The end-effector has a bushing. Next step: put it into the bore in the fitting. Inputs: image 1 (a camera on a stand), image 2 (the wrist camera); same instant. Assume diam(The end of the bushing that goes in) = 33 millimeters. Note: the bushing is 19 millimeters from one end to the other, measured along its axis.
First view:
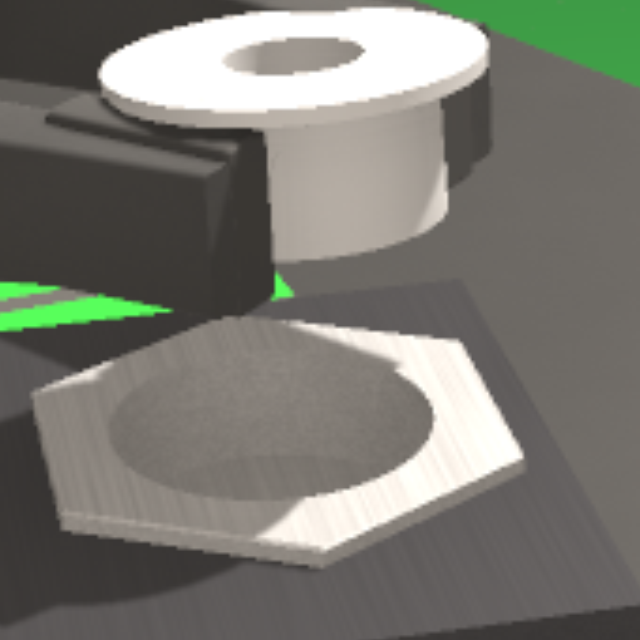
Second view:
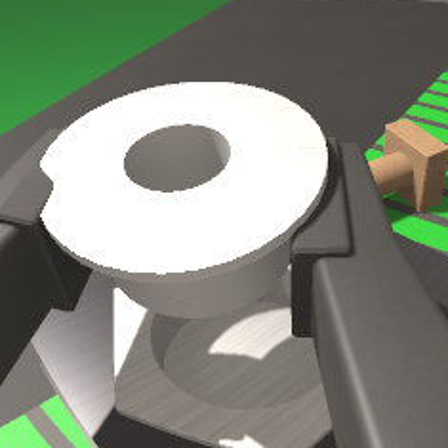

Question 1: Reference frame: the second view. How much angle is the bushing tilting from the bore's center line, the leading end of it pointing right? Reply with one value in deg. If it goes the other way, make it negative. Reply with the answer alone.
+4

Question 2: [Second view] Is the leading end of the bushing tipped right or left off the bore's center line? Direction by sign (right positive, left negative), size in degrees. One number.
+4

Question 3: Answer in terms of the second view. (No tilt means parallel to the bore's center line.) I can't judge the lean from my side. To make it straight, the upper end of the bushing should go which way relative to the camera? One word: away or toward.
away

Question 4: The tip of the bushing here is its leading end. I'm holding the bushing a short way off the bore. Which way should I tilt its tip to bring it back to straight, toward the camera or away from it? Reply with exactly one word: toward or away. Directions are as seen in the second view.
toward

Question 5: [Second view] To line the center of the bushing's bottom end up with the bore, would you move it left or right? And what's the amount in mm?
6 mm right

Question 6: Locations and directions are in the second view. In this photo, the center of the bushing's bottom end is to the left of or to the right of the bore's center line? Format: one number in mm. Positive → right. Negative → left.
-6

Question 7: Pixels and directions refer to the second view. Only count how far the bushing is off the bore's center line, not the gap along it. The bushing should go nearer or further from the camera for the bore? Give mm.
Nearer, 3 mm.
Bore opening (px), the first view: (271,421)
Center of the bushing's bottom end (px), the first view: (306,214)
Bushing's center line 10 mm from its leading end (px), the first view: (299,132)
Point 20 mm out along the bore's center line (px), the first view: (264,267)
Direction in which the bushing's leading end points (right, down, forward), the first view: [0.08, 0.95, 0.30]
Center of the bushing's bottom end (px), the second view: (198,239)
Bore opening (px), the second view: (246,328)
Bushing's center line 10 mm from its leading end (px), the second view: (187,199)
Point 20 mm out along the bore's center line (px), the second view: (239,264)
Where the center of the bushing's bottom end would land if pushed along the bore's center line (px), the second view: (213,321)
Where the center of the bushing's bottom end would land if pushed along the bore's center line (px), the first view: (313,401)

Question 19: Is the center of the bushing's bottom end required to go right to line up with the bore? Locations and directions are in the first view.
No

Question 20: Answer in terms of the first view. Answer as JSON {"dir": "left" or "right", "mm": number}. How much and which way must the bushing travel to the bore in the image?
{"dir": "left", "mm": 5}
